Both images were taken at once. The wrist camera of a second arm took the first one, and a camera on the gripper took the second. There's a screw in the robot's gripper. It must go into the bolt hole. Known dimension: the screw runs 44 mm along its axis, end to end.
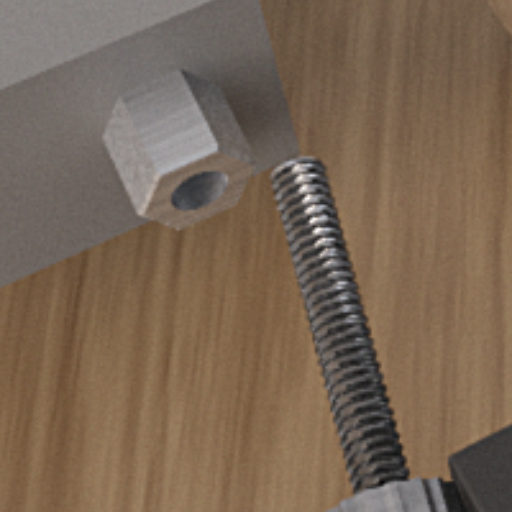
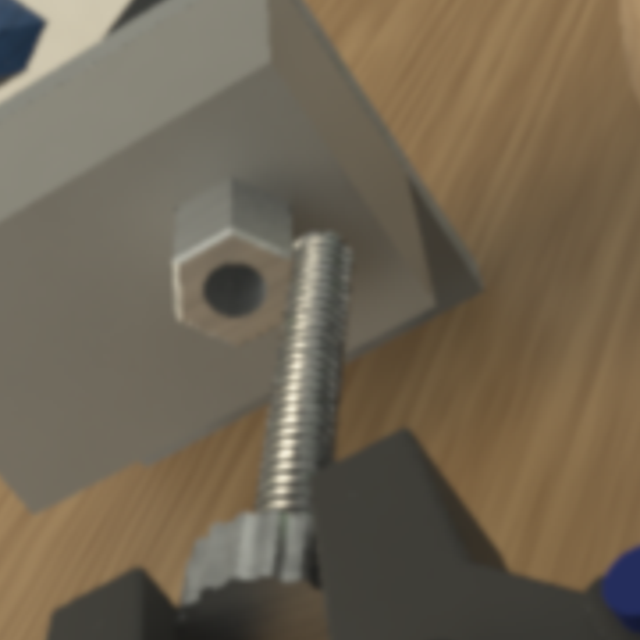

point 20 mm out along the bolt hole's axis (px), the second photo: [234, 412]
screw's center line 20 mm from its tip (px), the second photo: [305, 404]
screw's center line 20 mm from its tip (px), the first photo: [342, 339]
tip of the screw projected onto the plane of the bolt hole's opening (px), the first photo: [287, 151]
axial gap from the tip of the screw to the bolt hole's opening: 3 mm

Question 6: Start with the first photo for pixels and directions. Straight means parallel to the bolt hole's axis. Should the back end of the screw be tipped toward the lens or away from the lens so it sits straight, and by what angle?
Toward the lens, 3°

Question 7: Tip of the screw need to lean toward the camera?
No

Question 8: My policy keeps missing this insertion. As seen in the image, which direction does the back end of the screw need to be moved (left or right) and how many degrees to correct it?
Right, 11 degrees
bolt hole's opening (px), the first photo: [199, 190]
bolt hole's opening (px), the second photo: [234, 290]
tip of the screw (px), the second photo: [323, 255]
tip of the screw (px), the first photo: [297, 170]
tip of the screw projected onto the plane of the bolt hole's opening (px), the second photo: [321, 240]
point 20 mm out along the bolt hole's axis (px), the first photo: [273, 343]

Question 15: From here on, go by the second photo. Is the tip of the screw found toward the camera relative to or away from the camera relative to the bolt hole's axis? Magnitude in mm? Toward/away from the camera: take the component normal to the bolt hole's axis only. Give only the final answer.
toward, 5 mm

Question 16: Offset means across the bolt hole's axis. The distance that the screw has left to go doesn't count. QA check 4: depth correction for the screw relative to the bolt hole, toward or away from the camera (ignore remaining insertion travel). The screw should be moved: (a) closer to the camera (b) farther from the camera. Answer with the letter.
b

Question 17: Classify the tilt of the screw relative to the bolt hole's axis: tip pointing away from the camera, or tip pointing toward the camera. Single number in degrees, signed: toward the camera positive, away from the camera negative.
8

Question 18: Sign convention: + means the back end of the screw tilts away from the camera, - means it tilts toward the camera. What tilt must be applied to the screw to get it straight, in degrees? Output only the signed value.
-8
